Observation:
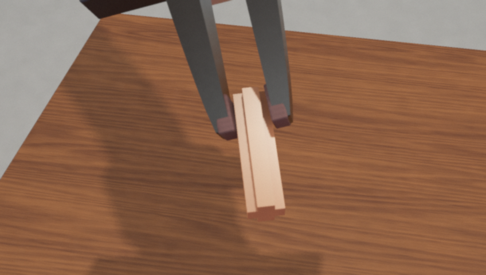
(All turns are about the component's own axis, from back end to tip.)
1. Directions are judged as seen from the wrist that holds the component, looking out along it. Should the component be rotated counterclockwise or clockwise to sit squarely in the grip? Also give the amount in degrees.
clockwise, 10°
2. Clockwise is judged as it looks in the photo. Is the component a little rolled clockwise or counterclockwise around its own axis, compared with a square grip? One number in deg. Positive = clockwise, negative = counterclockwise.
10
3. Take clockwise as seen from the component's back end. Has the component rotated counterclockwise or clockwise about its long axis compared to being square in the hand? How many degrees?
counterclockwise, 10°
